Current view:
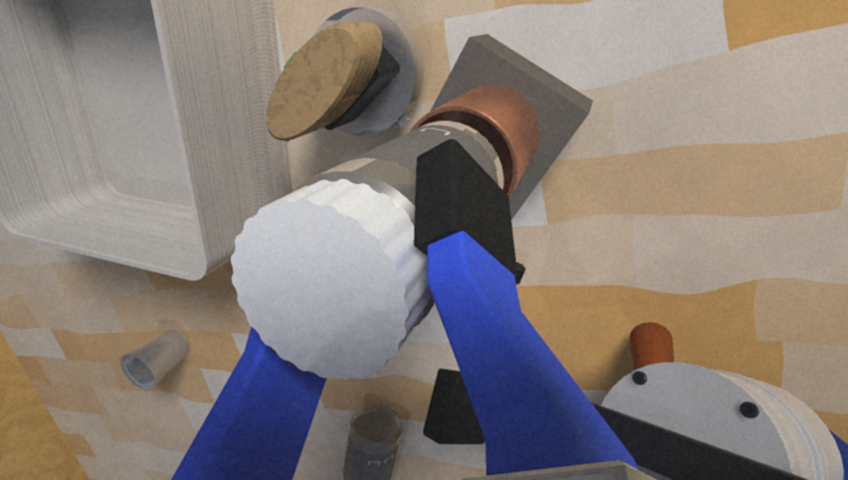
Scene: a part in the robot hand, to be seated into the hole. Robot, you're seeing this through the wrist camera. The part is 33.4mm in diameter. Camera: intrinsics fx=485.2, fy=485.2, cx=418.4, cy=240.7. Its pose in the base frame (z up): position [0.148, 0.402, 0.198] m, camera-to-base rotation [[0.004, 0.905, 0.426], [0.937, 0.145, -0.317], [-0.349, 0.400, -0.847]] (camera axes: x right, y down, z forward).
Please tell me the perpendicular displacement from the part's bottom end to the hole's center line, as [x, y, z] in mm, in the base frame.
[0.6, -1.0, 0.0]
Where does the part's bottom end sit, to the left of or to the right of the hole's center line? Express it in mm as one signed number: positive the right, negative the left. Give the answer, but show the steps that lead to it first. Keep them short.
Leading end at (448, 177), hole at (456, 167)
Gap along the axis ≈ 12.5 mm
Pushed straight in, it lands at (459, 166)
Its miss has a component of 3.1 px to the right
Scale that way ≈ 3.05 px/mm
Offset = 3.1 / 3.05 = 1.0 mm
=> 1.0
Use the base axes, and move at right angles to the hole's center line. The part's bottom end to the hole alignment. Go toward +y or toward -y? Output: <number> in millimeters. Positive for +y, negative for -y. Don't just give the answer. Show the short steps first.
Move to the right ≈ -1.0 mm, along [0.00, 1.00, 0.00]
Move toward the bottom of the picture ≈ 0.6 mm, along [1.00, 0.00, 0.00]
y: -1.0 × 1.0 + 0.6 × 0.0 = -1.0 mm
=> -1.0
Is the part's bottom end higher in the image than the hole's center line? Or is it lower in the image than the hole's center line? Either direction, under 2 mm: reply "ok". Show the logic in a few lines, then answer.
Leading end at (448, 177), hole at (456, 167)
Gap along the axis ≈ 12.5 mm
Pushed straight in, it lands at (459, 166)
Its miss has a component of 1.8 px toward the top of the picture
Scale that way ≈ 3.06 px/mm
Offset = 1.8 / 3.06 = 0.6 mm
=> ok
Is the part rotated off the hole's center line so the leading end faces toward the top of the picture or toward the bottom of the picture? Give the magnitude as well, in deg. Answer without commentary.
3° down
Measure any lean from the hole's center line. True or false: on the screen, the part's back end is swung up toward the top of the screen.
True
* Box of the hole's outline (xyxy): [404, 110, 512, 220]
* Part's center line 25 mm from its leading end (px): (420, 202)
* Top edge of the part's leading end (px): (450, 127)
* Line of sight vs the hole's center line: 23°
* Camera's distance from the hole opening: 15.6 cm
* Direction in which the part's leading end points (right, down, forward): [0.33, -0.36, 0.87]
